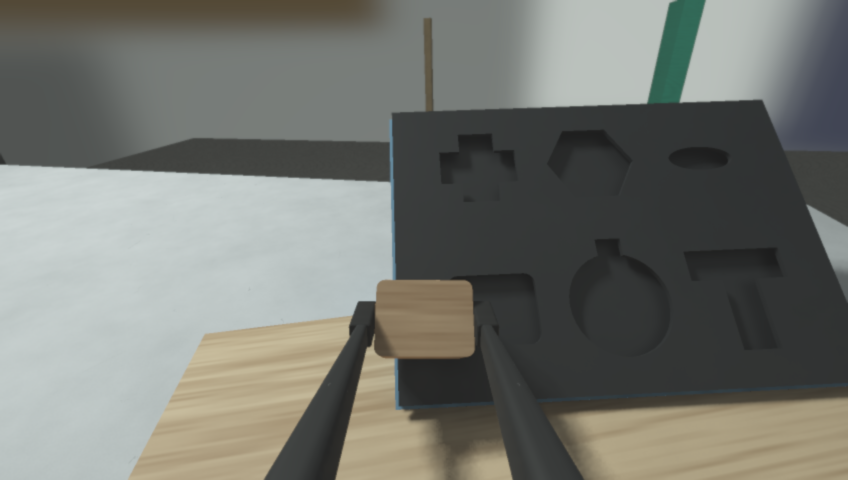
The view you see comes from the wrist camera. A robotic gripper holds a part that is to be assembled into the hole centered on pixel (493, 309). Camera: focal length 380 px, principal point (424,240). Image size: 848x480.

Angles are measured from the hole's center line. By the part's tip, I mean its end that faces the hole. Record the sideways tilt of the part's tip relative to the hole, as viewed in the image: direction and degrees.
Left, 2°

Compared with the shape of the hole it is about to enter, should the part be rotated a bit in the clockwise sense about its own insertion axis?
No

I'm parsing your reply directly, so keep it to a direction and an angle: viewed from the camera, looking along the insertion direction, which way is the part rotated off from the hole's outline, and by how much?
clockwise 3°

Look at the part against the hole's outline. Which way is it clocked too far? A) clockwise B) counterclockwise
A

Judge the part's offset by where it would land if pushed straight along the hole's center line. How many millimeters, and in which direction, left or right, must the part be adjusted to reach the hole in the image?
38 mm, right

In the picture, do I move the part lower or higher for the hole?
Move it higher in the picture.

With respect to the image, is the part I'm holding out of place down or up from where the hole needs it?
down
